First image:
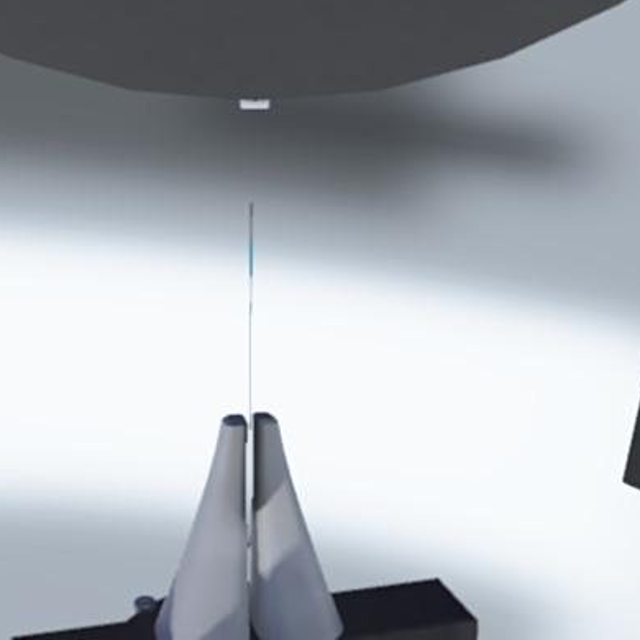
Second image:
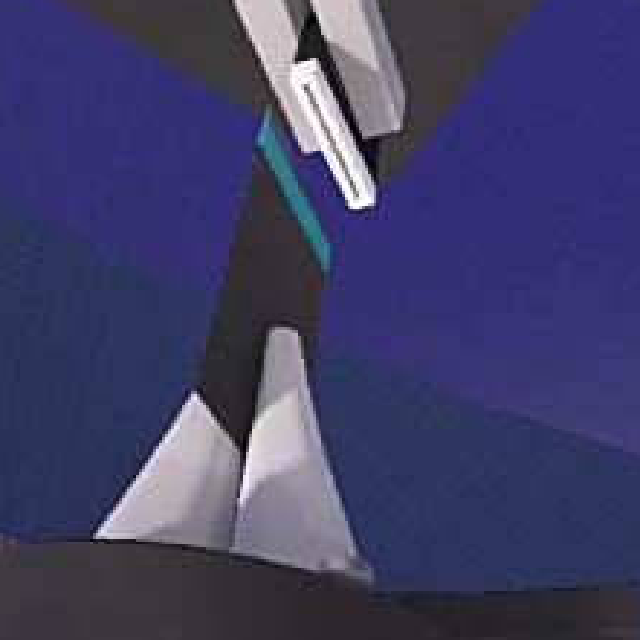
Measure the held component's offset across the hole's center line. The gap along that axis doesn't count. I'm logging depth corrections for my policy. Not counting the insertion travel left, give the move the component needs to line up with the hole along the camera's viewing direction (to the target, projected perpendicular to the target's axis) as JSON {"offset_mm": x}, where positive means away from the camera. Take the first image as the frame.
{"offset_mm": 8.4}
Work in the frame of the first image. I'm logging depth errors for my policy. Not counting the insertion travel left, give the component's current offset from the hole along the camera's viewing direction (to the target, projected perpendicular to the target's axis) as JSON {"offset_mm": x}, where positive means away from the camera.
{"offset_mm": -8.4}
